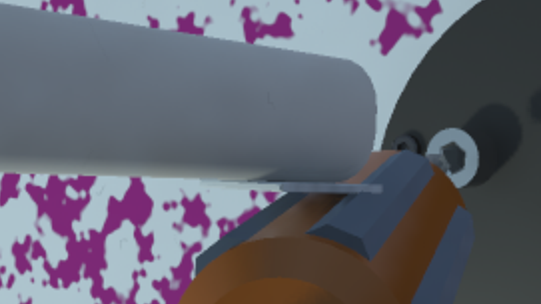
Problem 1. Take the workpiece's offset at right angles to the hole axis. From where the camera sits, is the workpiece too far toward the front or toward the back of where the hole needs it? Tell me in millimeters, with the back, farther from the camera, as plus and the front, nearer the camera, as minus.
-2 mm

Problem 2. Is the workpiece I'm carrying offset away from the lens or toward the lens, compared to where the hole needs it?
It's offset toward the lens.

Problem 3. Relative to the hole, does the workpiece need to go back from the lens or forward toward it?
Back from the lens, 2 mm.

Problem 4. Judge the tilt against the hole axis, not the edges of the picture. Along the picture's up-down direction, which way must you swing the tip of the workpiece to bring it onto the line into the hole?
Downward

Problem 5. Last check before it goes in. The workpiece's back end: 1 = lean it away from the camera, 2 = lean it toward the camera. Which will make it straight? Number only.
1

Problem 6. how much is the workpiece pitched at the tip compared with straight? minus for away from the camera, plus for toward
-26°

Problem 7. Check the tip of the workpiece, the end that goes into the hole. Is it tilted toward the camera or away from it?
Away from it

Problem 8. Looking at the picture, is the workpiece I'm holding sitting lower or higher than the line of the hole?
lower

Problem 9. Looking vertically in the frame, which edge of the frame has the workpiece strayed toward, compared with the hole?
The bottom edge
